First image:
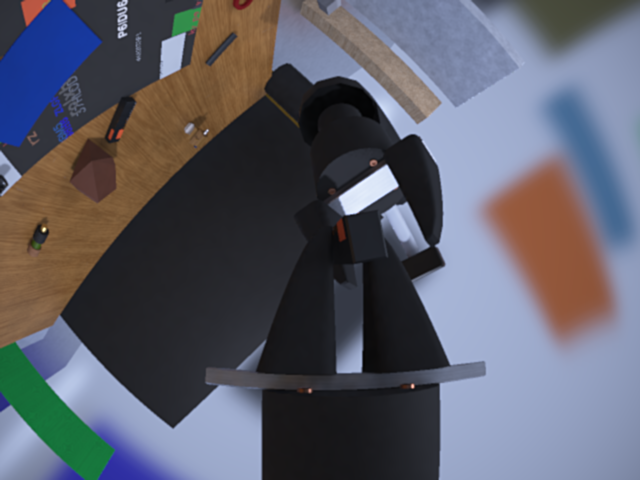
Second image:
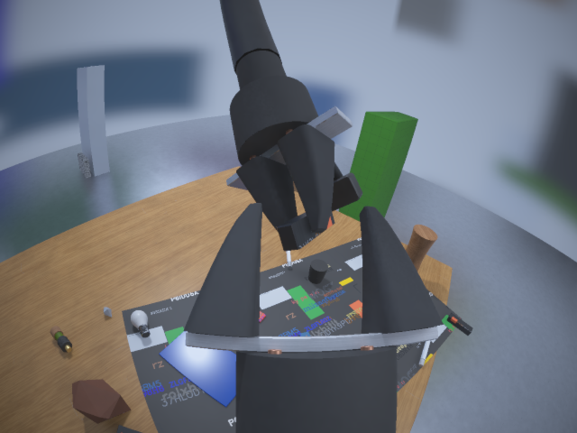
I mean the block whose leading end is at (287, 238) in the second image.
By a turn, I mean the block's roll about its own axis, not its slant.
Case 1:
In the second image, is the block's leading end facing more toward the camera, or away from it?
toward
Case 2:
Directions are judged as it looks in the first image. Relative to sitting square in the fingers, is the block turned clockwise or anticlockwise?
anticlockwise
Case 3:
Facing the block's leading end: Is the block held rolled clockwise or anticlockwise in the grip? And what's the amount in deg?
clockwise, 12°
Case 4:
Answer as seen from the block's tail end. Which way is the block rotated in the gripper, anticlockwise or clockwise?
anticlockwise
